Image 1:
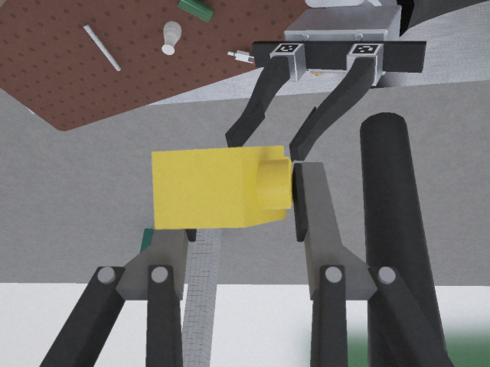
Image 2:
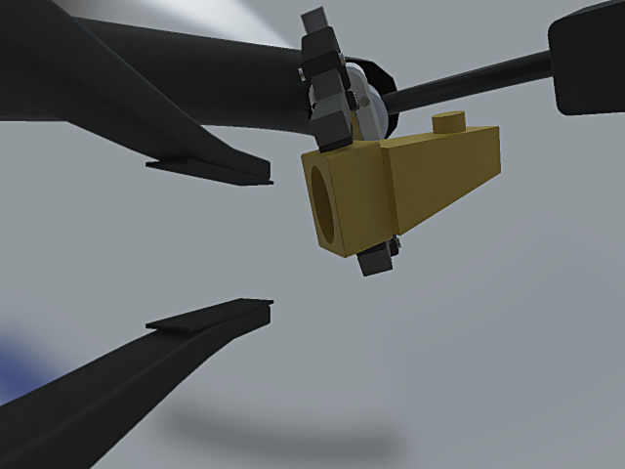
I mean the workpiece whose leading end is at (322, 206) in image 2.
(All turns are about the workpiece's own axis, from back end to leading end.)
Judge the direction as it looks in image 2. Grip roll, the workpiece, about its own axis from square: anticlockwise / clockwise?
Clockwise
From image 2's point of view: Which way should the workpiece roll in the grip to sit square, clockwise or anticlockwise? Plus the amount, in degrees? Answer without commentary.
Anticlockwise, 2°
